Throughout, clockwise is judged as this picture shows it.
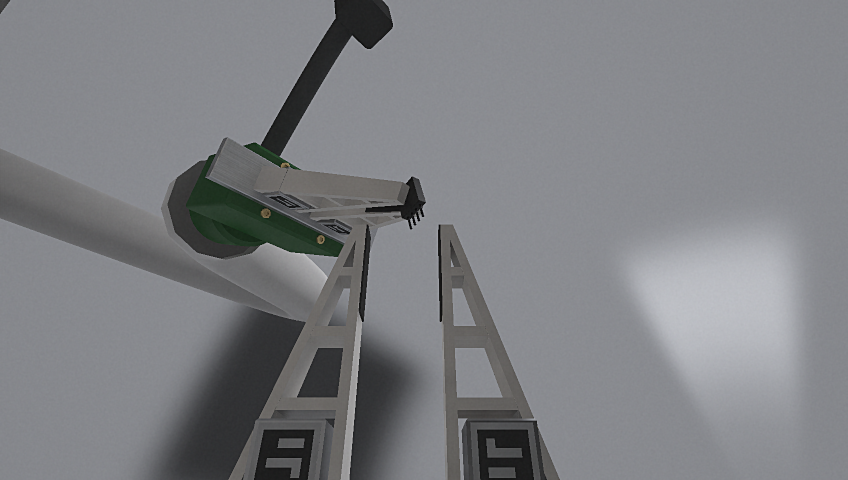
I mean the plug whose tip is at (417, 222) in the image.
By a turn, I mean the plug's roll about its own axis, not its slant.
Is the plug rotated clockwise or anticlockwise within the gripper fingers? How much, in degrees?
12.2° anticlockwise
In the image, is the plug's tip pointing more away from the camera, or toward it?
toward
